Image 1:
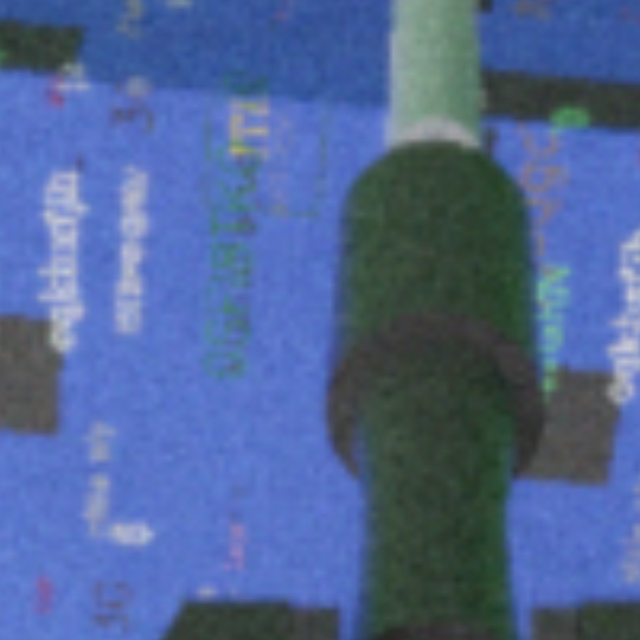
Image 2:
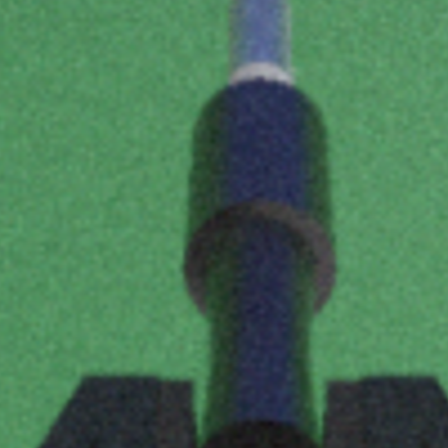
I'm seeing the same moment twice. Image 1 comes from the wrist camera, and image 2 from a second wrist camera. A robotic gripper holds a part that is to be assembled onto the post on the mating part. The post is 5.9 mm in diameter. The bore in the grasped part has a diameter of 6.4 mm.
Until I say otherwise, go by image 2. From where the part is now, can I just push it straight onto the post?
Yes. It's lined up and straight, so slide it straight on.

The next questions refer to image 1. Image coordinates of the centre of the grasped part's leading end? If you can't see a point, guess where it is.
[435, 230]

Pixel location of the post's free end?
[435, 164]

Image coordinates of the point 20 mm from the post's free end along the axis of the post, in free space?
[435, 304]

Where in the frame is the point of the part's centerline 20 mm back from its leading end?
[435, 385]

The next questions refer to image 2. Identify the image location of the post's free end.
[259, 93]

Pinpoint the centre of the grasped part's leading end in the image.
[259, 140]

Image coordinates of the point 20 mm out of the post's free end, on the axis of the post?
[259, 192]

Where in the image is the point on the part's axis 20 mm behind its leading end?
[259, 250]

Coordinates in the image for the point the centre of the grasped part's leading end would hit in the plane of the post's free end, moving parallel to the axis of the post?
[259, 93]

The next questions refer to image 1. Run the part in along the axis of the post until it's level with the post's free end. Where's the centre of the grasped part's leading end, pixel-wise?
[435, 164]

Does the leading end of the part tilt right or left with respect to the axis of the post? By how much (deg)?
0°
